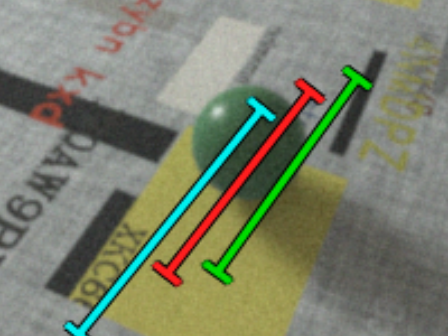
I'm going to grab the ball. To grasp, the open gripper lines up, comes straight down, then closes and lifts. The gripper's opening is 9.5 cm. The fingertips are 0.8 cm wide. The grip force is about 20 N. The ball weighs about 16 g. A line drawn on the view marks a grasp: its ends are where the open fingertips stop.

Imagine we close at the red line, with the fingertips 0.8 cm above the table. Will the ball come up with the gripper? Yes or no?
Yes
